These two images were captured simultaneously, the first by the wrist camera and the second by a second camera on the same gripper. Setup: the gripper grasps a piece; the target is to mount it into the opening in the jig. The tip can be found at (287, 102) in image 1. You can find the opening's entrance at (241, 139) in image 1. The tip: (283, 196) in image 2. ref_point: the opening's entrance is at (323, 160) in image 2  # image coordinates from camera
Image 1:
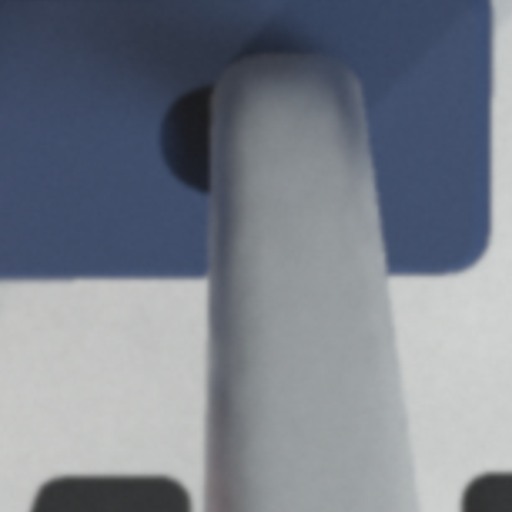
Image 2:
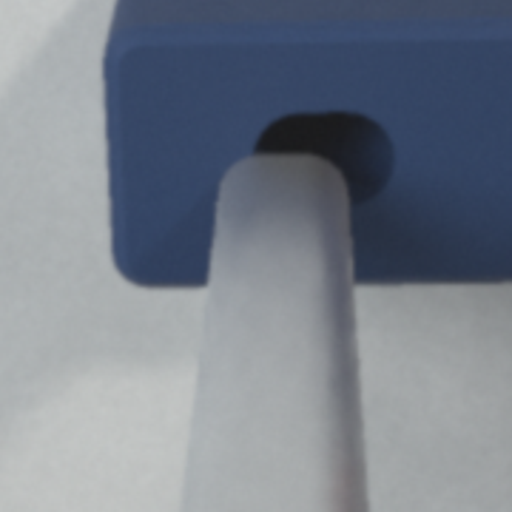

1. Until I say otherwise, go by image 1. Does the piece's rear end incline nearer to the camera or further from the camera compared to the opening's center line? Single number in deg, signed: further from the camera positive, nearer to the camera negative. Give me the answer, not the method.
2.1

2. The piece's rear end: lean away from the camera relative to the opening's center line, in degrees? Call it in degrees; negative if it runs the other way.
2.1

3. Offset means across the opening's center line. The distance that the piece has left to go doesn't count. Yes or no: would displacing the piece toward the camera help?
No

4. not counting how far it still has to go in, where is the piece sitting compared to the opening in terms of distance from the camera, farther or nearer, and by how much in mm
nearer, 3.0 mm

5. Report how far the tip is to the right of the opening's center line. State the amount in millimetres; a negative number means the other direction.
2.9

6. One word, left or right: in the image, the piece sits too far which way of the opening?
right
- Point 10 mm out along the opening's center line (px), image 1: (236, 206)
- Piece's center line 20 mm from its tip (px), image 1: (296, 254)
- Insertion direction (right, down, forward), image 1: [0.02, -0.29, 0.96]
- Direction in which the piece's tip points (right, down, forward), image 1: [-0.01, -0.33, 0.94]
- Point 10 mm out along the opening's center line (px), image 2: (329, 213)
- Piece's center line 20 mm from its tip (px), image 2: (280, 307)
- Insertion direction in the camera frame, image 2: [0.02, -0.31, 0.95]
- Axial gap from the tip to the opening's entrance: 0.4 mm
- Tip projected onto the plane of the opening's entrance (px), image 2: (283, 194)
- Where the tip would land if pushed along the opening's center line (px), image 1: (287, 99)

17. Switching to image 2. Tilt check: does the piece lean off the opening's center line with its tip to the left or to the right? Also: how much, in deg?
1.7° right

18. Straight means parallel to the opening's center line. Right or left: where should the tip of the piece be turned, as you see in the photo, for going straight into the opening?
left

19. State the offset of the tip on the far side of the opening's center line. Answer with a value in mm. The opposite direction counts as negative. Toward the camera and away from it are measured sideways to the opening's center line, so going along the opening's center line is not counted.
2.6

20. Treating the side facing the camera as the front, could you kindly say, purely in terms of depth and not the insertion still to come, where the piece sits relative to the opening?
Behind it
